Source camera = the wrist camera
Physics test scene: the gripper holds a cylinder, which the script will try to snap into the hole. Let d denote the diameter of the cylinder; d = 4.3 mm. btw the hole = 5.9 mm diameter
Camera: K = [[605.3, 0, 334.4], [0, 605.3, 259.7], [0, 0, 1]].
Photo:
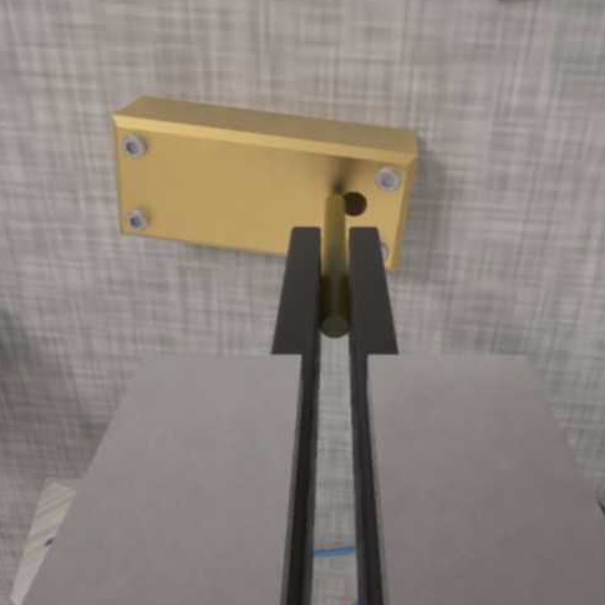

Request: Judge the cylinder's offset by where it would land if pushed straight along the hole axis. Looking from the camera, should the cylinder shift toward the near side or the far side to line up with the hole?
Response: Far side

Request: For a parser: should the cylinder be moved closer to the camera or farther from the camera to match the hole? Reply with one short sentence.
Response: It should be moved farther from the camera.

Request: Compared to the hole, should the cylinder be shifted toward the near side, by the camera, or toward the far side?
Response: Toward the far side, 1.1 mm.

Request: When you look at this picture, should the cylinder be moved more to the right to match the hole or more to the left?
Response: right

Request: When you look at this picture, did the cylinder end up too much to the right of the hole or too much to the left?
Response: left

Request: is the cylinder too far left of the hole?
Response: yes

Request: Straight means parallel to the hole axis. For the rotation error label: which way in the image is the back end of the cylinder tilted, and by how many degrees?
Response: Right, 5°

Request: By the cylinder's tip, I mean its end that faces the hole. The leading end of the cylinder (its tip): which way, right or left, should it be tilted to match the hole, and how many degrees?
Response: Right, 5°
